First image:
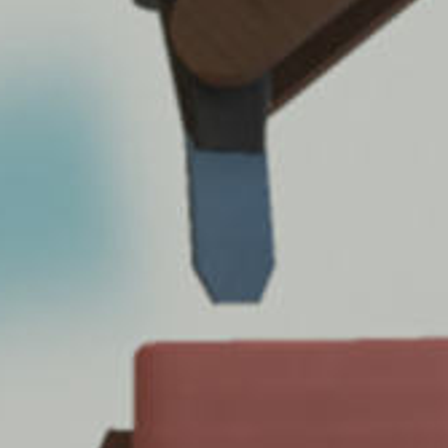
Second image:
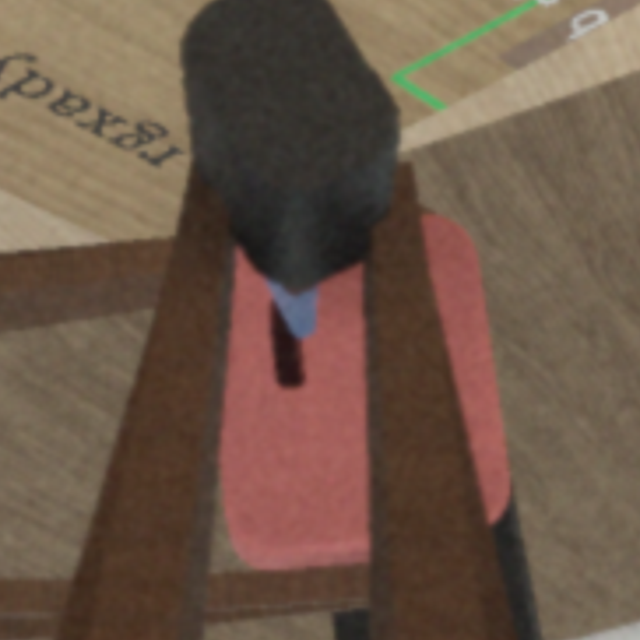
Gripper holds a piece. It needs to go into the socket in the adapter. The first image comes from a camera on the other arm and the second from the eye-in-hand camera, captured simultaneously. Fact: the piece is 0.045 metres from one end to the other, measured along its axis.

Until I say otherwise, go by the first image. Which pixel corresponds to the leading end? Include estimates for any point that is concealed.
x=236, y=304
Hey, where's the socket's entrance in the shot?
x=257, y=347
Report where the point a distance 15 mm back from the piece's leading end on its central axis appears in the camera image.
x=225, y=140
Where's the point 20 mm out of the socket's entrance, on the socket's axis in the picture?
x=255, y=128
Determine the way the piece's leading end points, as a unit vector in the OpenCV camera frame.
[0.07, 0.95, -0.30]
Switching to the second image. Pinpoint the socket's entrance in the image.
x=287, y=340
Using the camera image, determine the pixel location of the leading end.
x=286, y=310
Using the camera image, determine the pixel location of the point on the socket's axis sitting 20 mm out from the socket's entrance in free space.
x=289, y=279
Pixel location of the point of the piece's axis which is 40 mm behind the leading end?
x=288, y=115
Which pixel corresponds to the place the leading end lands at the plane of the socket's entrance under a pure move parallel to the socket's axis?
x=286, y=321
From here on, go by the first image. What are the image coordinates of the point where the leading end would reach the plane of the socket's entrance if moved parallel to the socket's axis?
x=236, y=347
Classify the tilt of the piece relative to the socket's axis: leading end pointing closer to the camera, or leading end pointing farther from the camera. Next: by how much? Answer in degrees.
farther, 0.1°
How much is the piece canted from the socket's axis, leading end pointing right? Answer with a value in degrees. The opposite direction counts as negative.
3.4
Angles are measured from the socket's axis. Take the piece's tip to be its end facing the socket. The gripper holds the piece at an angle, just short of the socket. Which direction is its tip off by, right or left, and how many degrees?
Right, 3.4 degrees
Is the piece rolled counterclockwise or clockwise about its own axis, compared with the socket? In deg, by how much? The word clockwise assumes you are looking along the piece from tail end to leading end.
counterclockwise, 21.5°
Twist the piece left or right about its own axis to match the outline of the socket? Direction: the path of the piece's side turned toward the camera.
left
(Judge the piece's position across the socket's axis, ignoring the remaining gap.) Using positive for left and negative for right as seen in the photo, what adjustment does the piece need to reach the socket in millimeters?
-1.8 mm
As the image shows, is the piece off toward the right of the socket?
No
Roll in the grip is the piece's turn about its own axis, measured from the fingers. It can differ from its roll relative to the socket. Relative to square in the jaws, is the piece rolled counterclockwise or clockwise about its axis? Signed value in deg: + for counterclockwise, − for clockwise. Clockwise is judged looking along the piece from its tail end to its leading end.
28.7
